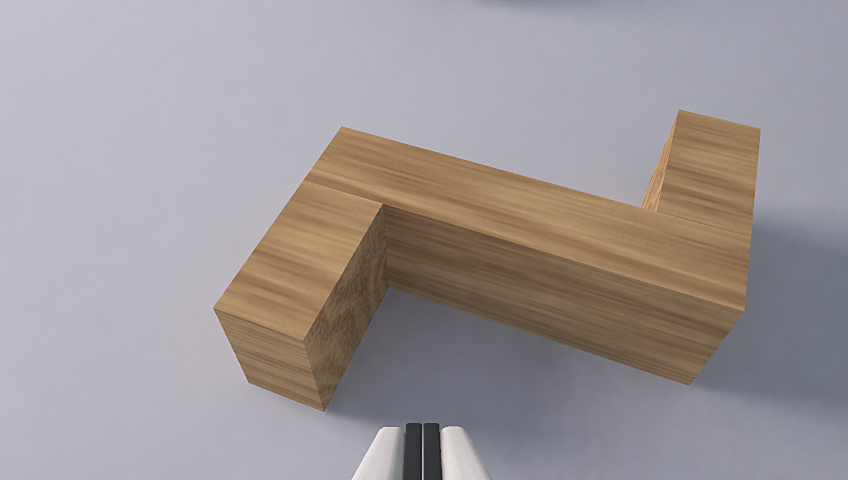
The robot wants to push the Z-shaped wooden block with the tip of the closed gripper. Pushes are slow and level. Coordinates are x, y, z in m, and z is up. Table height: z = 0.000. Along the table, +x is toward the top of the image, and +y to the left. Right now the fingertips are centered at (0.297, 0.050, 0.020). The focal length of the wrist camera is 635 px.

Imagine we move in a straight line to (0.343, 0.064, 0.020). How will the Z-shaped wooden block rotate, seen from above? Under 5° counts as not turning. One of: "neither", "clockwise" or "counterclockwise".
clockwise

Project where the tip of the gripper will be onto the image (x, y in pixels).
(351, 234)

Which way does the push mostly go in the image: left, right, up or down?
up
